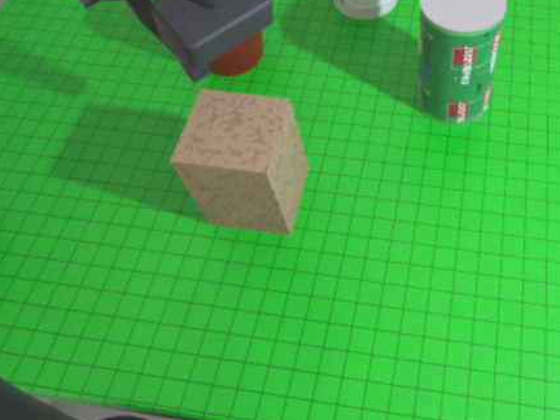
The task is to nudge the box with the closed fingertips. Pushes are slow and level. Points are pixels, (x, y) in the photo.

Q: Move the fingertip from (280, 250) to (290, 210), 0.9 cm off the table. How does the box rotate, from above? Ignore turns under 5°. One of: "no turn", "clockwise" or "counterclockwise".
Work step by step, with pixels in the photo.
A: In the photo, it goes mostly up.
The center of mass is at (247, 165). Projected to the push's height, it's at (258, 190).
The push's line passes right of the center of mass.
Pushing up, right of the center of mass, turns it counterclockwise.
Answer: counterclockwise
